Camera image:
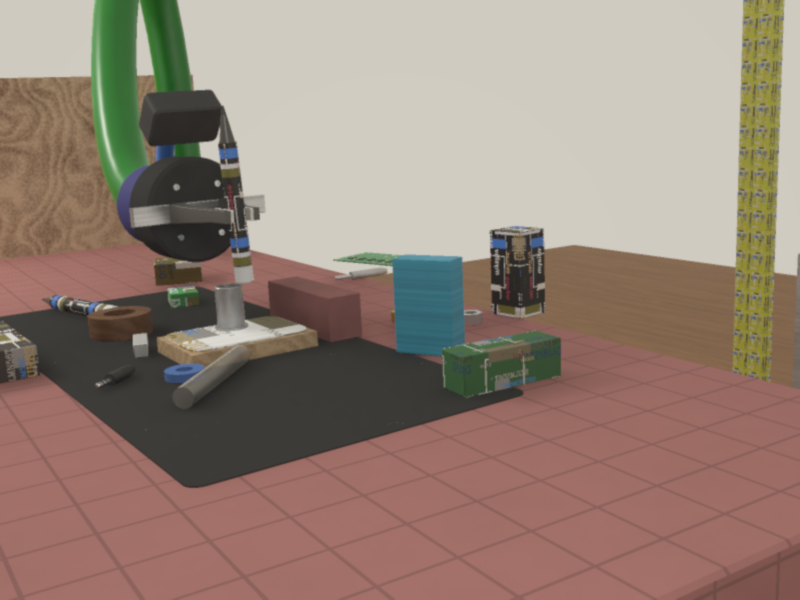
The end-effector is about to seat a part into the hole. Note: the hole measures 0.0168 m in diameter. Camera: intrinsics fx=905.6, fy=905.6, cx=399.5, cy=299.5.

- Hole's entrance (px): (228, 285)
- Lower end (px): (244, 281)
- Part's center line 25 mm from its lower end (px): (240, 248)
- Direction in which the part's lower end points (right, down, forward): [0.08, 0.97, 0.23]
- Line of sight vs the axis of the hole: 80°
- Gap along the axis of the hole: 1.7 mm
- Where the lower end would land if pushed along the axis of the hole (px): (245, 284)
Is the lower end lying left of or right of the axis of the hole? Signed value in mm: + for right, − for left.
12.1
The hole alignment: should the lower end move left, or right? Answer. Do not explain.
Left
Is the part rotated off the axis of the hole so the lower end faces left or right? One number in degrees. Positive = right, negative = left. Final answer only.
2
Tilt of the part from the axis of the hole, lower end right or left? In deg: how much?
2° right
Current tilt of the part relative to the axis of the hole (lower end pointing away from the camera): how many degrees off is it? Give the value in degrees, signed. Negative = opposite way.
1
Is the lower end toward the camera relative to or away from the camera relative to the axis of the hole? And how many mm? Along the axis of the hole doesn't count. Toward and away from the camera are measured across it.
Unclear from this view: probably between 7.0 mm toward and 10.0 mm away. A closer look or another angle would help.
